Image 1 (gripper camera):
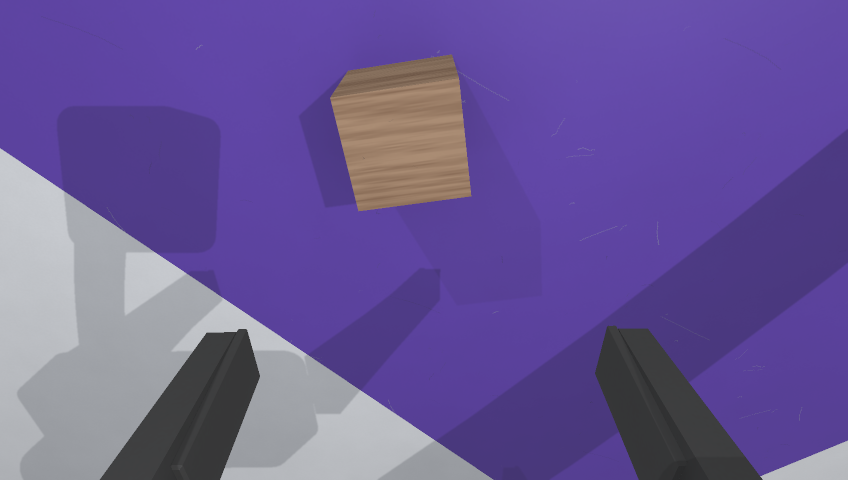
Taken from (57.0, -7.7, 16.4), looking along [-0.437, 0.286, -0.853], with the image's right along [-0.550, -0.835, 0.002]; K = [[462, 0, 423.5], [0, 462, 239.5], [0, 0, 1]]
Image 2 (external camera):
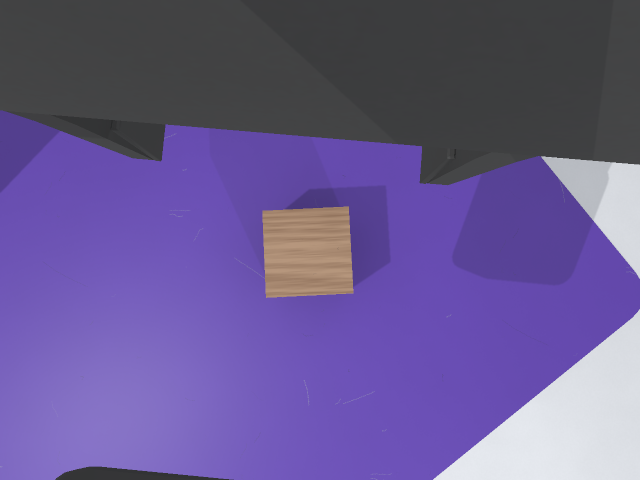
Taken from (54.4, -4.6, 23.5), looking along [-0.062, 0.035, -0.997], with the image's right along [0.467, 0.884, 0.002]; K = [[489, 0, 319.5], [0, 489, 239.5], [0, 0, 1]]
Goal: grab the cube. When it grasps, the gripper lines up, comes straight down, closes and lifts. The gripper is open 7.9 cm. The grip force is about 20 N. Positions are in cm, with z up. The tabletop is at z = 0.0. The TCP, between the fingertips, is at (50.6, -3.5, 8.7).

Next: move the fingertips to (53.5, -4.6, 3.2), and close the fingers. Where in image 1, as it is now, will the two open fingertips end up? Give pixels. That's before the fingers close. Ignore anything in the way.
(269, 140) and (535, 137)

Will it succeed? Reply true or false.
true
